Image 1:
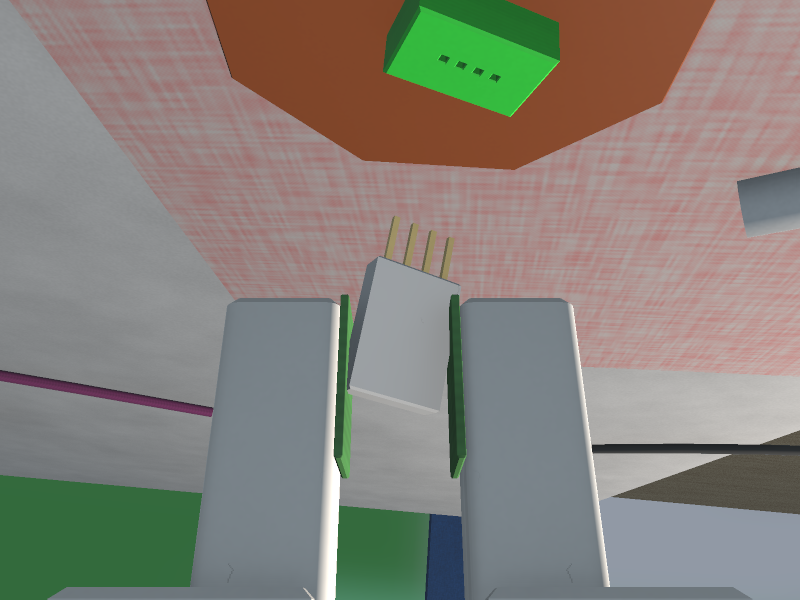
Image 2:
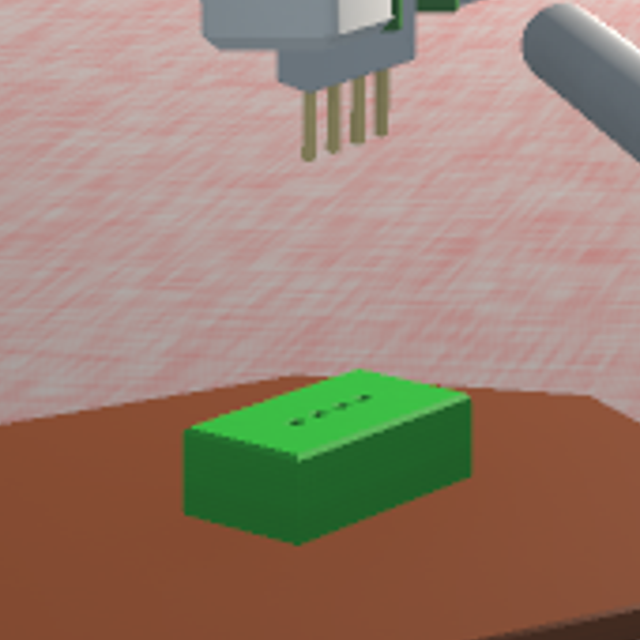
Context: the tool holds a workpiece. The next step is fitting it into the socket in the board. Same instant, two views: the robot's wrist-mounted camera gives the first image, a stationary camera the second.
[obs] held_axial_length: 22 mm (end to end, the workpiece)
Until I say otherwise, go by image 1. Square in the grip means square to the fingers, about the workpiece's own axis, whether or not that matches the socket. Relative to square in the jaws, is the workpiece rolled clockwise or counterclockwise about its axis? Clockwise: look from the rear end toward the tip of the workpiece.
Clockwise
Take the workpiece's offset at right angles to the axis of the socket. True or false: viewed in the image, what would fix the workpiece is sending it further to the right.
True
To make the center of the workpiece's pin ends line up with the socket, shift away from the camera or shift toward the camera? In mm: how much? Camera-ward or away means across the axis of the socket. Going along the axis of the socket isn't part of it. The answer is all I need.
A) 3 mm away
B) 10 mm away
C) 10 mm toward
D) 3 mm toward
D
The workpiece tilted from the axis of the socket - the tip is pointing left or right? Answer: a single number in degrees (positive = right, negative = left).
7
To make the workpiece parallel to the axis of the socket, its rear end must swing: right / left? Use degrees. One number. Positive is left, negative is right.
-7
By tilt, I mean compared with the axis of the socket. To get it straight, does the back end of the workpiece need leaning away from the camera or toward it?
Toward the camera
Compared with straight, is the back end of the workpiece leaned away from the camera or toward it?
Away from the camera
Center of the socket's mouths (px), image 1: [469, 68]
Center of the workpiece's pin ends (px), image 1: [424, 228]
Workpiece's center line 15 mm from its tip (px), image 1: [400, 342]
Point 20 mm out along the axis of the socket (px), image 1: [463, 196]
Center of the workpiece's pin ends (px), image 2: [345, 147]
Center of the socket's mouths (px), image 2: [329, 409]
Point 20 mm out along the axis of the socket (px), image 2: [325, 166]
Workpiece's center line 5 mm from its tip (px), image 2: [346, 86]
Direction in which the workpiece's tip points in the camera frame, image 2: [-0.07, 0.96, 0.28]
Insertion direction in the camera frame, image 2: [-0.02, 0.99, 0.15]
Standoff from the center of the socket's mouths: 23 mm
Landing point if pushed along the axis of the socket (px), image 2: [349, 429]
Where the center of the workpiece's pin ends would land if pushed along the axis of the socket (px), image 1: [434, 85]
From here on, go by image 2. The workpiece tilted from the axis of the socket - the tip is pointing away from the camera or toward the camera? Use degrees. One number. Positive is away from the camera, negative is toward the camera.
8
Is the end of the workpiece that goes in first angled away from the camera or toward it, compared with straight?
away
